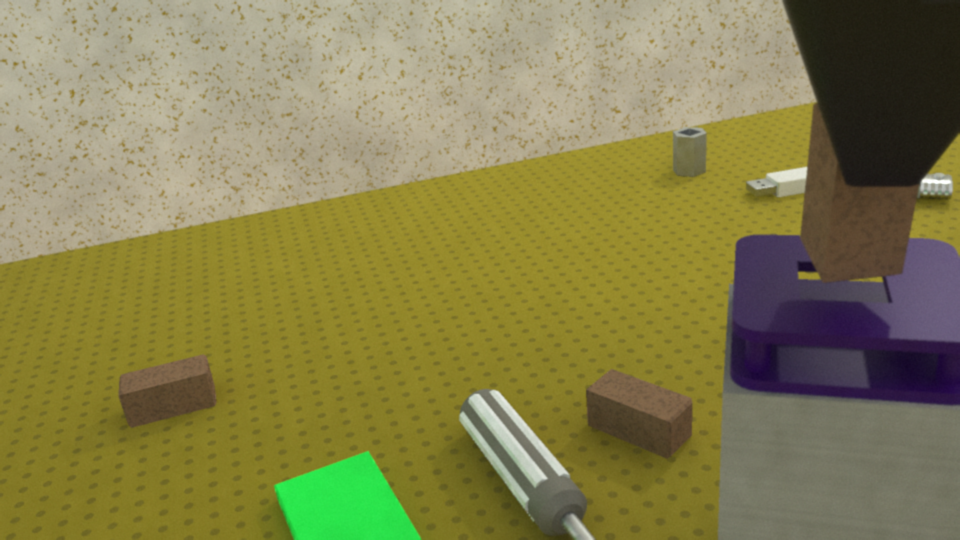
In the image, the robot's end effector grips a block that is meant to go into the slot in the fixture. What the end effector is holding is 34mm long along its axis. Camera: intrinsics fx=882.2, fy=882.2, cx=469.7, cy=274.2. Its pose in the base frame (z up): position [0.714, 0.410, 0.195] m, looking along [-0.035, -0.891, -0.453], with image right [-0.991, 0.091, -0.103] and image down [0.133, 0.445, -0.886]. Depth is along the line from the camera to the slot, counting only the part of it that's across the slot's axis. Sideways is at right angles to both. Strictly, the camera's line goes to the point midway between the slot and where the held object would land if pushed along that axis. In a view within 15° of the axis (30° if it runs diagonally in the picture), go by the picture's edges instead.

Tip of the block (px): (848, 258)
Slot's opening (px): (842, 281)
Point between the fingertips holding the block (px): (873, 161)
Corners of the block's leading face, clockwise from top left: (805, 243), (870, 236), (894, 275), (825, 282)
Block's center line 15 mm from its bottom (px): (857, 199)
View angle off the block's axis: 52.9 degrees
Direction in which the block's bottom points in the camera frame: [0.15, 0.78, 0.61]
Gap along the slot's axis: 6.7 mm
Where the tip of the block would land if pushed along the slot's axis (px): (845, 286)
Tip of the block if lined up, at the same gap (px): (845, 253)
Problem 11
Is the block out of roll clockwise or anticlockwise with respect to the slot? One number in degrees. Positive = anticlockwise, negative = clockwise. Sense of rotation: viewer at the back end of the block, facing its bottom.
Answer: 14.5
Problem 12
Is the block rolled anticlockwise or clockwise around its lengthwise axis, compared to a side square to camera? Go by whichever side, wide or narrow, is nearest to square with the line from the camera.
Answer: Anticlockwise
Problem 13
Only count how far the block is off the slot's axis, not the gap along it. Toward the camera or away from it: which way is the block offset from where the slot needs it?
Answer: Toward
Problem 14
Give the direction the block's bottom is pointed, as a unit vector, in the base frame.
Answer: [-0.06, -0.18, -0.98]
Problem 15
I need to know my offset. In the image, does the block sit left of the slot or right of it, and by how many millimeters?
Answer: Right of it, 0.8 mm
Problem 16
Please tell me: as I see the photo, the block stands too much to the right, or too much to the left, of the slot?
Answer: Too much to the right
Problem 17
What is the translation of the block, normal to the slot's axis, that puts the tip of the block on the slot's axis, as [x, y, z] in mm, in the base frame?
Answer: [-0.5, -2.6, 0.0]
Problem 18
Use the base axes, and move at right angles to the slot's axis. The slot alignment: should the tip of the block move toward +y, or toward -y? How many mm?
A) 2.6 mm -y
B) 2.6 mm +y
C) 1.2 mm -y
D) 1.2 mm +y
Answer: A
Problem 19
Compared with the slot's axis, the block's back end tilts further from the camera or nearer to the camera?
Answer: Nearer
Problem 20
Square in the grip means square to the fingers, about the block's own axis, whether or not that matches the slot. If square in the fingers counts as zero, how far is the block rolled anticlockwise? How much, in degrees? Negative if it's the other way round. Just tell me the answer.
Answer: 14.6
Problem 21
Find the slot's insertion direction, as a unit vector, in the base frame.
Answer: [0.00, 0.00, -1.00]
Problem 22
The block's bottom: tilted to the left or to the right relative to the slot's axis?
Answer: Left
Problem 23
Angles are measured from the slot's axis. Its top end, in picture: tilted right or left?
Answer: right
